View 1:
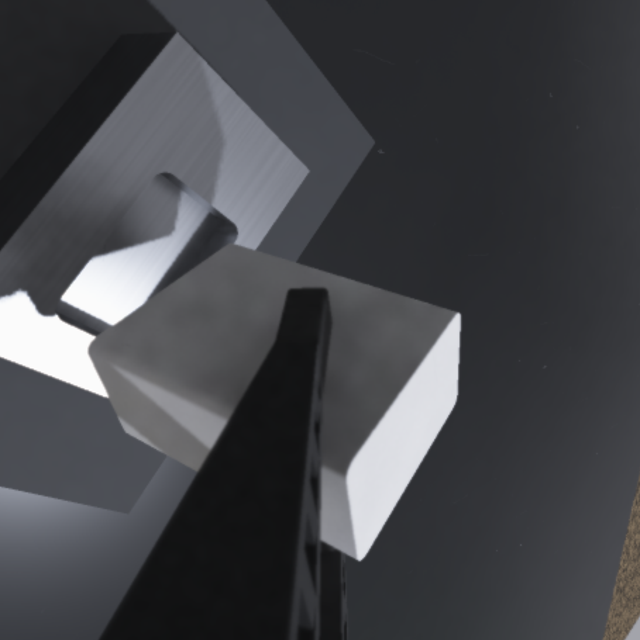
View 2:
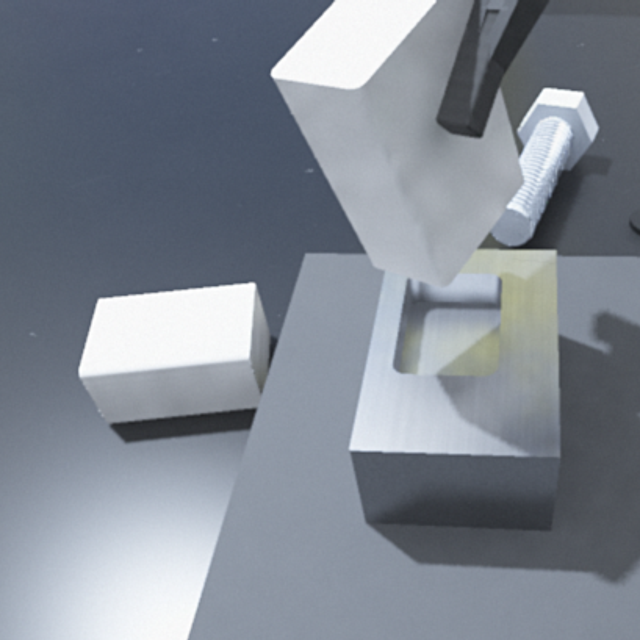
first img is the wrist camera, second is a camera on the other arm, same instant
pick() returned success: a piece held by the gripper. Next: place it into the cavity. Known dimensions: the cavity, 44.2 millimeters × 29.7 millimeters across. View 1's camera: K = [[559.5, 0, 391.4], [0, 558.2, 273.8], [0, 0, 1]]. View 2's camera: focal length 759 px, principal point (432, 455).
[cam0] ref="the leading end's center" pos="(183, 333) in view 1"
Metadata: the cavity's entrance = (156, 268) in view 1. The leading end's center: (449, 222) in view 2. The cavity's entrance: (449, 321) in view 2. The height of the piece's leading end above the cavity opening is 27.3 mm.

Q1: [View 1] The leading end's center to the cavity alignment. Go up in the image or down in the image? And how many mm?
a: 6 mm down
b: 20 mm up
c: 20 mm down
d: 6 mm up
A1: d

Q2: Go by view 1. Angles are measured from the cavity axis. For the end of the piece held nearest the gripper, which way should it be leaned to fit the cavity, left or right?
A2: left

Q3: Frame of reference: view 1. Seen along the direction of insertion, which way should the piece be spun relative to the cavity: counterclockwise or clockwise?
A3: It should be spun counterclockwise.

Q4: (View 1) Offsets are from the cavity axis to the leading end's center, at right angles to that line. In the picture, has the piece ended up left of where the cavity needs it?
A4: Yes

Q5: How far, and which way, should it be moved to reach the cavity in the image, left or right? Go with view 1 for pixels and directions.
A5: 7 mm right

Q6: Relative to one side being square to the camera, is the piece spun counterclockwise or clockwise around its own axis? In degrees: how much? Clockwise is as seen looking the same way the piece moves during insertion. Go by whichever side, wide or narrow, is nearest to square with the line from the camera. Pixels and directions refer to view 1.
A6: clockwise, 35 deg

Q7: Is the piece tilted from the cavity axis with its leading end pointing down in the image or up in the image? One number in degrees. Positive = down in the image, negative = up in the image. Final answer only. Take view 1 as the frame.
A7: -5
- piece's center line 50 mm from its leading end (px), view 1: (375, 412)
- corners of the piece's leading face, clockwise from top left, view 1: (82, 345), (234, 239), (254, 324), (127, 437)
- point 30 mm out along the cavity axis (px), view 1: (213, 302)
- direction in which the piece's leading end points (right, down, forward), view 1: [-0.87, -0.26, 0.41]
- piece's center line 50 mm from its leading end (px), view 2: (382, 53)
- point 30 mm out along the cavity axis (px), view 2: (445, 234)
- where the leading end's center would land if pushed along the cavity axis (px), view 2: (452, 300)
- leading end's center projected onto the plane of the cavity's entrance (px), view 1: (134, 297)
